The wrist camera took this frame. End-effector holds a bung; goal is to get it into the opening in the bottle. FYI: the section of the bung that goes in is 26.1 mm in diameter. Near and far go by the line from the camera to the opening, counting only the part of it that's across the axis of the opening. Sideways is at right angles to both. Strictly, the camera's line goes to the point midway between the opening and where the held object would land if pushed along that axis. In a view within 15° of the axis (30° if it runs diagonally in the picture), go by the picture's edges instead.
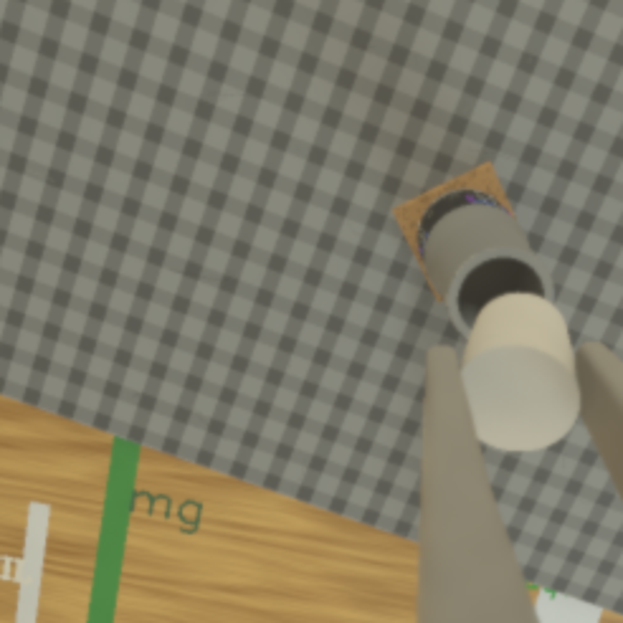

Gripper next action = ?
Tilt the bung's back end 15° to the right, pivoting on its leading end. Move the bung 3.8 mm further from the camera. Then push it straight in.
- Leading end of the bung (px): (520, 334)
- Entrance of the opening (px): (501, 298)
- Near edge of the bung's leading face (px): (498, 297)
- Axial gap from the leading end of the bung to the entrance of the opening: 36.0 mm
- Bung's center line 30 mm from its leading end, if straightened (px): (549, 386)
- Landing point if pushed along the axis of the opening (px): (494, 289)
